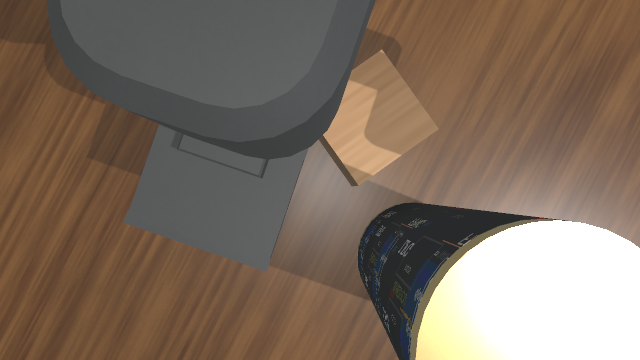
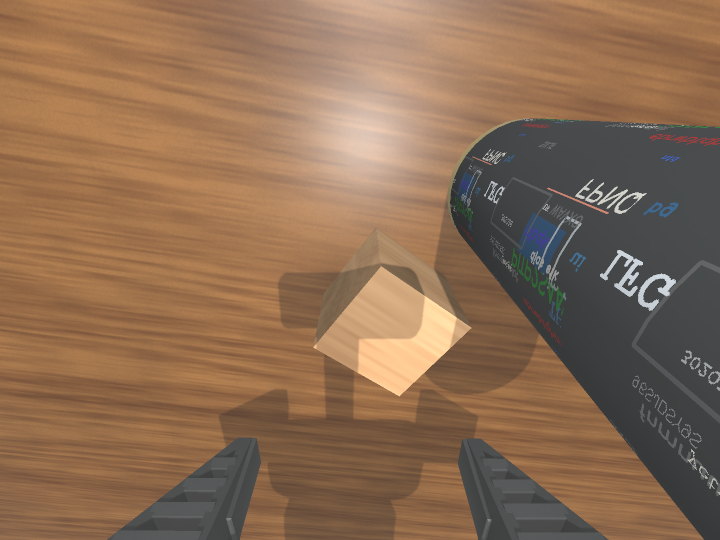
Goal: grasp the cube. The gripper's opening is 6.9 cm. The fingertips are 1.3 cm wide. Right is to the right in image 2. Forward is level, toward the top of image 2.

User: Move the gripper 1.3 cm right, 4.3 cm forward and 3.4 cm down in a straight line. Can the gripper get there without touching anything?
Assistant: No.
